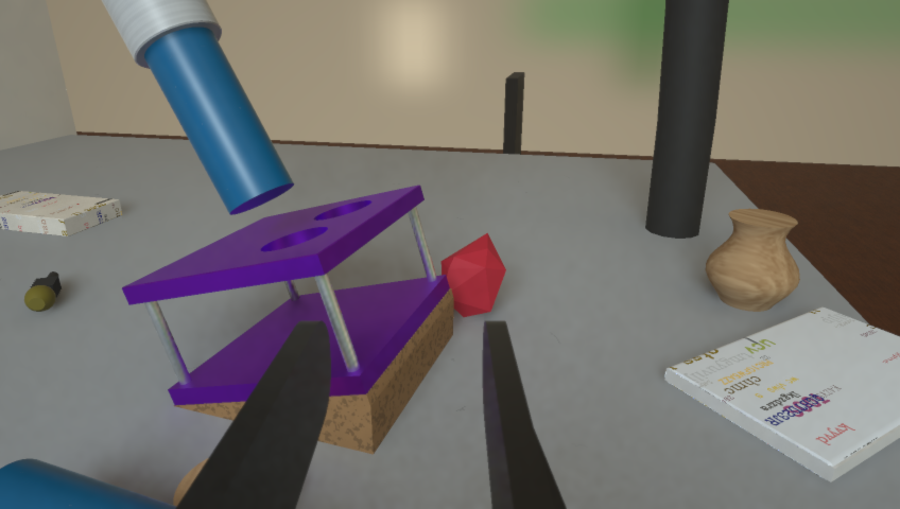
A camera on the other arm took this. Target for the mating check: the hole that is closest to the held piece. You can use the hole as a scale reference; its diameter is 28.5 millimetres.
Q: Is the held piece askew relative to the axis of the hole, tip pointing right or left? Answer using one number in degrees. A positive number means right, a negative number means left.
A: 8
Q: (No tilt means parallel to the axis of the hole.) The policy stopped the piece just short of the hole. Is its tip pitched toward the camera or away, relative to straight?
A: Its tip is pitched toward the camera.
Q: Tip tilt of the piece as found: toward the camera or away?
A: As found, the tip is tilted 14° toward the camera.
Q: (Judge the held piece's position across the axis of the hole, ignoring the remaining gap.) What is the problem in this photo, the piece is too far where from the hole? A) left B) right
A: A
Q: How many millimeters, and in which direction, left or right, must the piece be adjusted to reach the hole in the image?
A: 6.5 mm, right
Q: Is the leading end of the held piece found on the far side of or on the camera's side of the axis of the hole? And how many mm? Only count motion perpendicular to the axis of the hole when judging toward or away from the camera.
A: Can't tell exactly from this view: somewhere between 6.0 mm to the camera's side and 5.0 mm to the far side. A closer look or another angle would help.
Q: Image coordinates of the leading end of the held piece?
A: (262, 199)
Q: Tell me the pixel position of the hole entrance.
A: (294, 238)
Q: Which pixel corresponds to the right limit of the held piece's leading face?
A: (294, 184)
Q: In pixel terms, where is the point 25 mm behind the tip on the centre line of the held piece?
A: (231, 142)
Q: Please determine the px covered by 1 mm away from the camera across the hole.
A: 0.4
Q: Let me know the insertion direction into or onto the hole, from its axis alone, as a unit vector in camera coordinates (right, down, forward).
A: [0.26, 0.93, 0.27]
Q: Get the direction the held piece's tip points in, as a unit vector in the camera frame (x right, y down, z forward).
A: [0.46, 0.89, 0.08]
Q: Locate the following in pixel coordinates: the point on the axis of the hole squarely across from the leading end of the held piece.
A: (278, 193)
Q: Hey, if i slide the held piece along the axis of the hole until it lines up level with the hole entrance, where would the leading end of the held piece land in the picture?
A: (279, 244)
